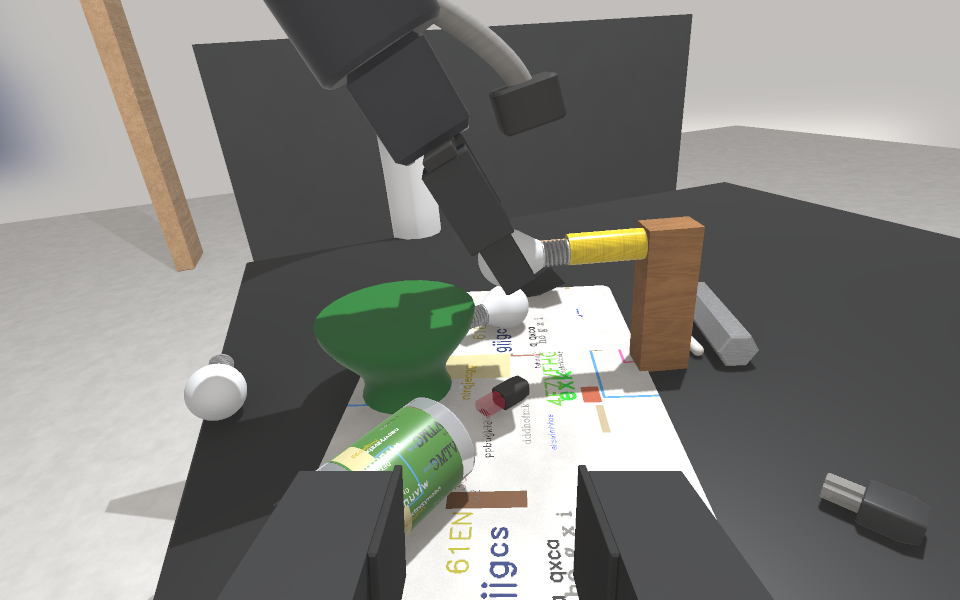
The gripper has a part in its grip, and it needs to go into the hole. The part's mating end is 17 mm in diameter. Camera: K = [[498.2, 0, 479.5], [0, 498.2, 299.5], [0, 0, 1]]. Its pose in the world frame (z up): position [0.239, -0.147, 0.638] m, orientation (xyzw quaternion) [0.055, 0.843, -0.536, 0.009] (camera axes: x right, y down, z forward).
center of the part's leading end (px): x=567, y=251
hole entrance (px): x=567, y=249
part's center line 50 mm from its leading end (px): x=489, y=260
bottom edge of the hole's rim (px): x=568, y=263
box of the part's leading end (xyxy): [565, 239, 570, 263]
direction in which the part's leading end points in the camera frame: [0.99, -0.11, 0.03]
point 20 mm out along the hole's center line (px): x=536, y=252

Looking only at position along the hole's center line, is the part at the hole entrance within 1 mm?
yes
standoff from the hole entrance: 0.4 mm
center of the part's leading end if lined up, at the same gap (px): x=566, y=249
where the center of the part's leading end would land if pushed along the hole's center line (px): x=568, y=251

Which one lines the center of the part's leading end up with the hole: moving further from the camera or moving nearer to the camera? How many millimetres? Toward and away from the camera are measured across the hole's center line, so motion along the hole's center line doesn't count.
Hard to tell from this view: probably between 5.0 mm nearer and 10.0 mm further. I'd look again from closer, or from another side.

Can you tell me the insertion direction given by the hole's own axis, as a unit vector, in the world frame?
[-1.00, 0.05, 0.00]

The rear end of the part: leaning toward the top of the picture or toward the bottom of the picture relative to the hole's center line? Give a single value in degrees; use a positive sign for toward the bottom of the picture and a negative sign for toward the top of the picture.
1

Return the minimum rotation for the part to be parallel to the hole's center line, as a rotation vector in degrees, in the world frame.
[0, -1, -2]

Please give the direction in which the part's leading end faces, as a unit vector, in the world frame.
[-1.00, 0.01, 0.01]
